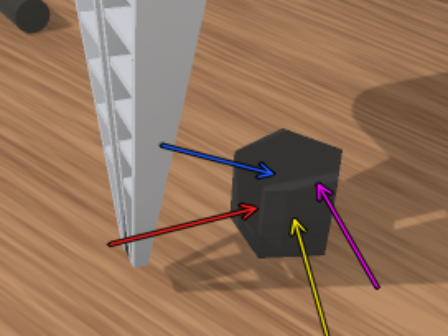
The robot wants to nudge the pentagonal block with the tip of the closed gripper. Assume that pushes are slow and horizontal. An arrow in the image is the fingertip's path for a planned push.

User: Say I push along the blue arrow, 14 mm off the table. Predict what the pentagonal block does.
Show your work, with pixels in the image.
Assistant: The push goes from (162, 145) to (272, 173).
In the image, it goes mostly right.
The center of mass is at (288, 194).
The push's line passes above the center of mass.
Pushing right, above the center of mass, turns it clockwise.
Answer: It slides, and turns clockwise by about 15° (seen from above).
